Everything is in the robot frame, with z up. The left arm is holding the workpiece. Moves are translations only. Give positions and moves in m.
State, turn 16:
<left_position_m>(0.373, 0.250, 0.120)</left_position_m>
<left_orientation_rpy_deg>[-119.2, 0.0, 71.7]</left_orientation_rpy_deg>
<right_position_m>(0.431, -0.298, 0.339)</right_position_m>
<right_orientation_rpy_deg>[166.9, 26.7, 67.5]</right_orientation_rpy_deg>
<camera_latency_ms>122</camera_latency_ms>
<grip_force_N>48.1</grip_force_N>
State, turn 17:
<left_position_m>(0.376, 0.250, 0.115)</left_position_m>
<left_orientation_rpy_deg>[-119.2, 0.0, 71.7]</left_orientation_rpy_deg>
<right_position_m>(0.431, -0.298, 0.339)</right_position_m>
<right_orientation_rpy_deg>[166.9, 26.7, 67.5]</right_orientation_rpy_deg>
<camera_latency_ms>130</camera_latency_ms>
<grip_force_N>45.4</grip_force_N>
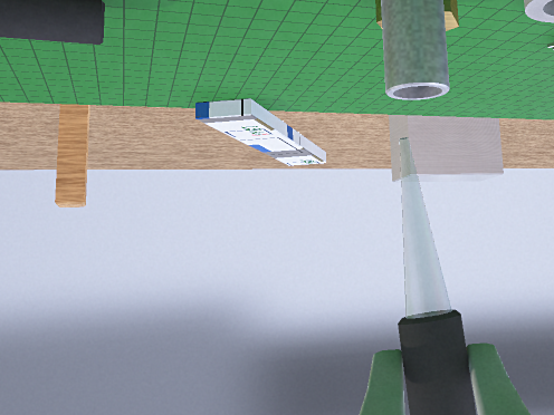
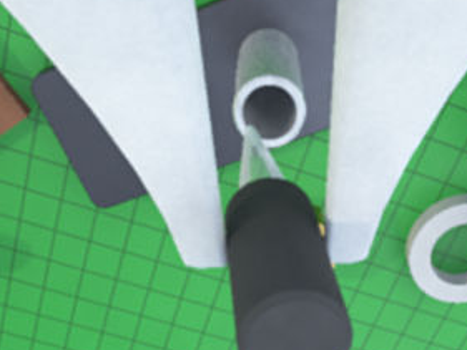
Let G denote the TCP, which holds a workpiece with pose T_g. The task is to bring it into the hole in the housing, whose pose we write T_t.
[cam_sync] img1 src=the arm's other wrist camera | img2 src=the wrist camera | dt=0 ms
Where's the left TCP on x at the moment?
0.376 m
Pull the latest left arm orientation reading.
[-119.2, 0.0, 71.7]
